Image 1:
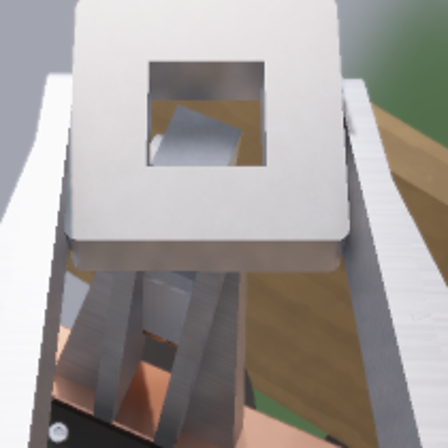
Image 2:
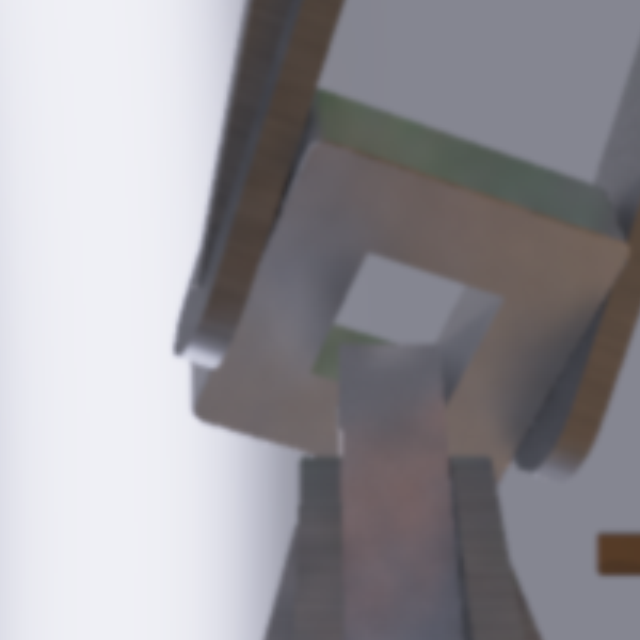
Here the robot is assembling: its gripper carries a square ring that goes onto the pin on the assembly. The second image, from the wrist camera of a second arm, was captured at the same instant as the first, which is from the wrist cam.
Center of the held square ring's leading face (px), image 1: (206, 150)
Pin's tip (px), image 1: (196, 147)
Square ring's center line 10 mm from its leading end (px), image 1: (206, 120)
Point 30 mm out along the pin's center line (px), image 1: (204, 69)
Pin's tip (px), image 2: (388, 383)
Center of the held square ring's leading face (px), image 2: (406, 335)
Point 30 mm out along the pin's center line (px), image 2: (381, 234)
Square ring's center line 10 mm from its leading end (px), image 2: (397, 289)
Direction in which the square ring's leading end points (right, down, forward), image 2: [0.07, 0.60, -0.80]
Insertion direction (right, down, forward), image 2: [0.00, 0.65, -0.76]
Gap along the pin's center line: 6.2 mm
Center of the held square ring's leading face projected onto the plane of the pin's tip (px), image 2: (408, 368)
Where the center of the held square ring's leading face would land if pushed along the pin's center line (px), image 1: (204, 163)
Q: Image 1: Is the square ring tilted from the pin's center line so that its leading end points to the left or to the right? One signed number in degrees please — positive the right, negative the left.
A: 3
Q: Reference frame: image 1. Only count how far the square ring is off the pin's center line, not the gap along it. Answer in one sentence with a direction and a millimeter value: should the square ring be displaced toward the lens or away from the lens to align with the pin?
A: It should be displaced 2.6 mm away from the lens.
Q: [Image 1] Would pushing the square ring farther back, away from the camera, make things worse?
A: No
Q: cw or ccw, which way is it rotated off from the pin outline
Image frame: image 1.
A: ccw
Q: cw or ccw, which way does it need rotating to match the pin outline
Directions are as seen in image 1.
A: cw
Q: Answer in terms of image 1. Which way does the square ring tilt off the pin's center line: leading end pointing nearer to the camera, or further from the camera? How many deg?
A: Nearer, 5°
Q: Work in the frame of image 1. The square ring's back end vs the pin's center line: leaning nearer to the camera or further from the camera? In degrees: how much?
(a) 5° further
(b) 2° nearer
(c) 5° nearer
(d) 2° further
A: a
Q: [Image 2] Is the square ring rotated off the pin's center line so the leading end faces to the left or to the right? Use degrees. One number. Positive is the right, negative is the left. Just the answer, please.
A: 4
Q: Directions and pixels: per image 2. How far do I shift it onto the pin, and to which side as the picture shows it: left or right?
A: 2.3 mm to the left
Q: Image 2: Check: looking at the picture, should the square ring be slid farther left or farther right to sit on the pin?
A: Farther left
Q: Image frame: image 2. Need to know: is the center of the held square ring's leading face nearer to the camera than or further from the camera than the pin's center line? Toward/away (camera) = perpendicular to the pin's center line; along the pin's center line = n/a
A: Nearer
